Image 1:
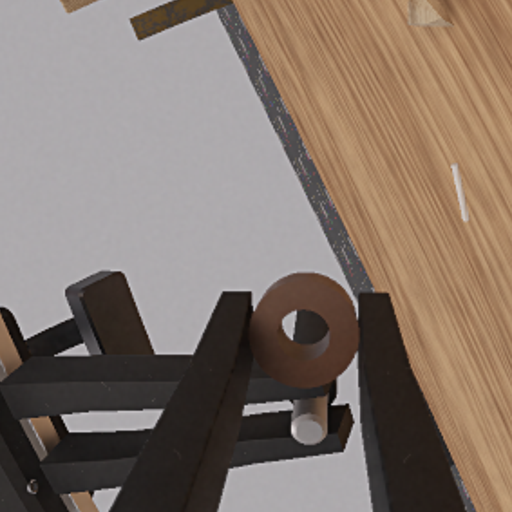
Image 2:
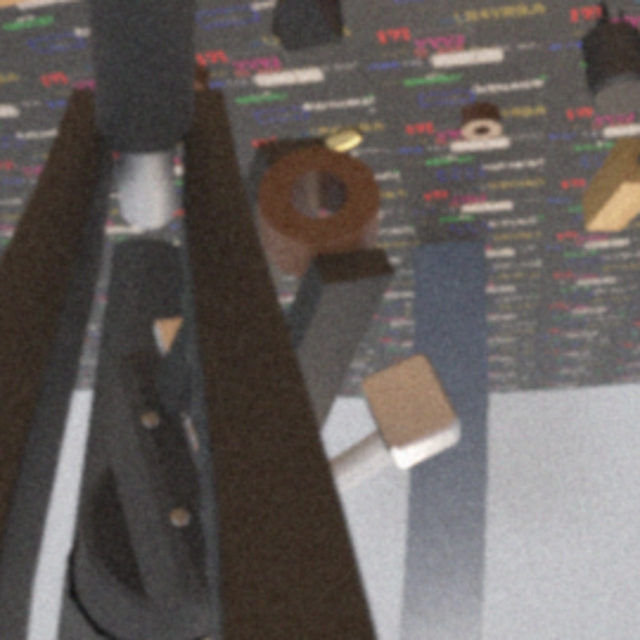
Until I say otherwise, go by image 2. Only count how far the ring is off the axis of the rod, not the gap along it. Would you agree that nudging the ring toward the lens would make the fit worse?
No
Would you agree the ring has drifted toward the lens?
No
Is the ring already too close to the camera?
No
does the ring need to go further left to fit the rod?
yes
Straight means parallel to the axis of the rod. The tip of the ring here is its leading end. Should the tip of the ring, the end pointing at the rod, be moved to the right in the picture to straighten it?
Yes
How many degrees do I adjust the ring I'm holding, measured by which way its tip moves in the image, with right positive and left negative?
9°
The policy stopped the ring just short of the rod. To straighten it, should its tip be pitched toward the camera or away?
Its tip should be pitched away from the camera.
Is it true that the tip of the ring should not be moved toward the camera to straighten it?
Yes
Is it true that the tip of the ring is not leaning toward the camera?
No
